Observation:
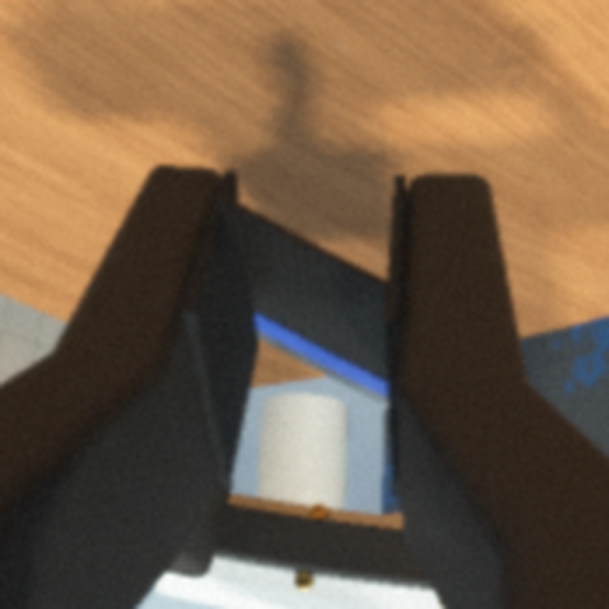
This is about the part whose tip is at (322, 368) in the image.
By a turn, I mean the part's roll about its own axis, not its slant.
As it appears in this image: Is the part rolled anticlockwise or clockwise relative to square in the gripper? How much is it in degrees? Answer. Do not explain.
27 degrees clockwise
